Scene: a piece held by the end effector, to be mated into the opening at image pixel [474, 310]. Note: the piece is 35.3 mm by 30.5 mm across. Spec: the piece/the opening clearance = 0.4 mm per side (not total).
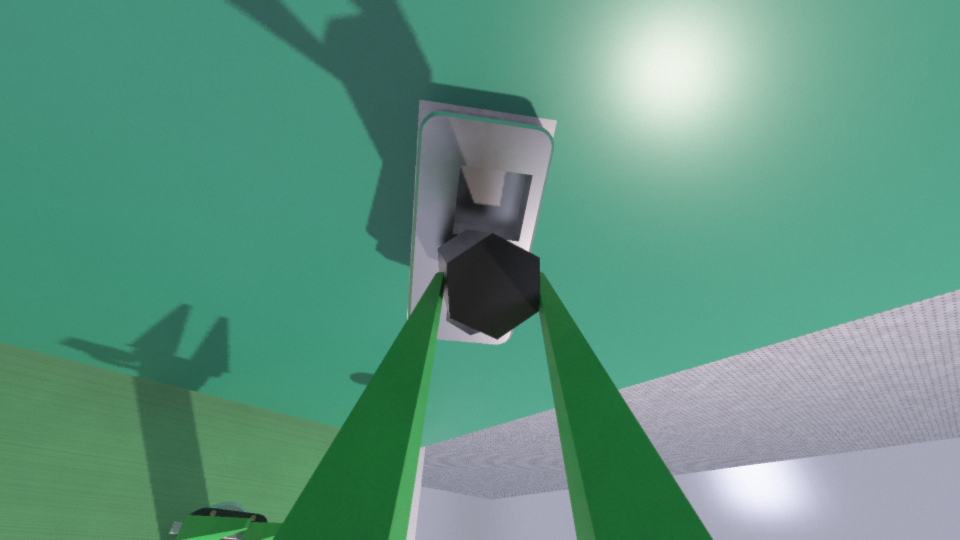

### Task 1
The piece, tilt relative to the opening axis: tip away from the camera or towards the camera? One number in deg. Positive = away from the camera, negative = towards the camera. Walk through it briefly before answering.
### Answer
Tip at [468, 263]
50 mm back along its center line: [483, 277]
If it were straight, that would be at [468, 320]
The difference has a component of 37.6 px towards the camera
At about 2.16 px/mm, that's 37.6 / 2.16 = 17.4 mm
Its tail end leans asin(17.4 / 50) = 20° that way, so its tip points away from the camera
So: 20

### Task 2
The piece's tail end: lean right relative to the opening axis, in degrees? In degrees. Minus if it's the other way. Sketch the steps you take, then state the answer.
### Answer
Tip at [468, 263]
50 mm back along its center line: [483, 277]
If it were straight, that would be at [468, 320]
The difference has a component of 16.2 px right
At about 2.55 px/mm, that's 16.2 / 2.55 = 6.4 mm
Its tail end leans asin(6.4 / 50) = 7° that way, so its tip points left
So: 7

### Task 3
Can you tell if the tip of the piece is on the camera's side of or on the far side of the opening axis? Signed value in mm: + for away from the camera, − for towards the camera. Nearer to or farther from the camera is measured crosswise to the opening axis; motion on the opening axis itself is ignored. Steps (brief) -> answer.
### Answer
Tip at [468, 263], opening at [474, 310]
Gap along the axis ≈ 6.3 mm
Pushed straight in, it lands at [468, 258]
Its miss has a component of 52.5 px towards the camera
Scale that way ≈ 1.55 px/mm
Offset = 52.5 / 1.55 = 33.9 mm
So: -33.9

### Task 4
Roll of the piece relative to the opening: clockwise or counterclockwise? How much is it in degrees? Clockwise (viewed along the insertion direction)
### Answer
Counterclockwise, 9°
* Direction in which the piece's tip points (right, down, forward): [-0.15, -0.12, 0.98]
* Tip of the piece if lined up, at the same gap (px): [474, 316]
